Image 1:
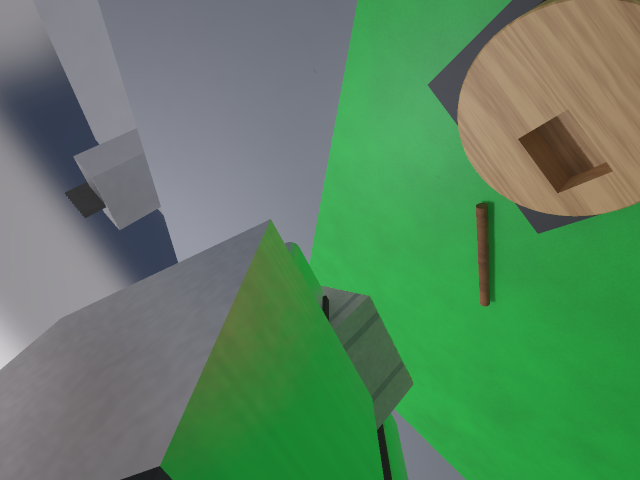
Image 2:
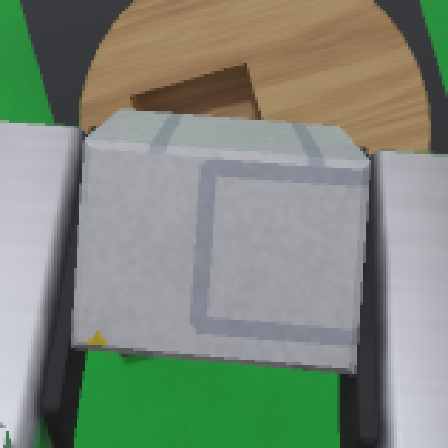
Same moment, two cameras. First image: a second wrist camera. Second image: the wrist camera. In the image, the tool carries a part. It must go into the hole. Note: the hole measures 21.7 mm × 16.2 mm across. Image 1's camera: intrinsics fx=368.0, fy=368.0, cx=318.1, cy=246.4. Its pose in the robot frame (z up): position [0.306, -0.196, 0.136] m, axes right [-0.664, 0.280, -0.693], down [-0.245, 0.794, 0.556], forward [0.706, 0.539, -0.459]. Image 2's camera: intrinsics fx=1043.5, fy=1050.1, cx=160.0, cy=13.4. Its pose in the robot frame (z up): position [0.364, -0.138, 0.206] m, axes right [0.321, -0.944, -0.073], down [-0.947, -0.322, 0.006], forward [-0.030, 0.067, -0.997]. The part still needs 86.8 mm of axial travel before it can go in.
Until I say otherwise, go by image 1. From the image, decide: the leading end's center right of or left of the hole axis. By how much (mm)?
5.7 mm left

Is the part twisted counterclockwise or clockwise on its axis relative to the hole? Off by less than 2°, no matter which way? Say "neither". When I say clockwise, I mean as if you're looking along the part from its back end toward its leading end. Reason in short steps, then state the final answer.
Across its leading end, its midline runs from [343, 290] to [384, 367]
Matched to the hole, that would run from [334, 290] to [395, 370]
So it's rolled about 20° clockwise
=> Clockwise

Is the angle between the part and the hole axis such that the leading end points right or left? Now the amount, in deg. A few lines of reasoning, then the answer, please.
Leading end at [365, 330]
10 mm back along its center line: [329, 367]
If it were straight, that would be at [330, 367]
The difference has a component of 0.1 px left
At about 5.7 px/mm, that's 0.1 / 5.7 = 0.0 mm
Its back end leans asin(0.0 / 10) = 0° that way
=> 0°
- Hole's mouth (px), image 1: [562, 154]
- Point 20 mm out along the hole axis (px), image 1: [534, 186]
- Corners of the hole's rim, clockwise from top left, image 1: [517, 139], [568, 109], [613, 171], [557, 193]
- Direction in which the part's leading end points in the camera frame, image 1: [0.70, -0.56, 0.45]
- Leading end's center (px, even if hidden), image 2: [223, 197]
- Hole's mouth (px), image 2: [200, 123]
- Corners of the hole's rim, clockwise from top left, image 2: [130, 96], [246, 63], [271, 151], [154, 183]
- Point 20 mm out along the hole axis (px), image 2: [196, 137]
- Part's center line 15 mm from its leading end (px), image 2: [220, 230]
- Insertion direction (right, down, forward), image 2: [0.07, -0.01, 1.00]
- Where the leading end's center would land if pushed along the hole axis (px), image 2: [229, 109]
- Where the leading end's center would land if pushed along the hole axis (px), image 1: [548, 140]

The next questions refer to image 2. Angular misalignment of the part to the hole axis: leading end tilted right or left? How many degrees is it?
0°
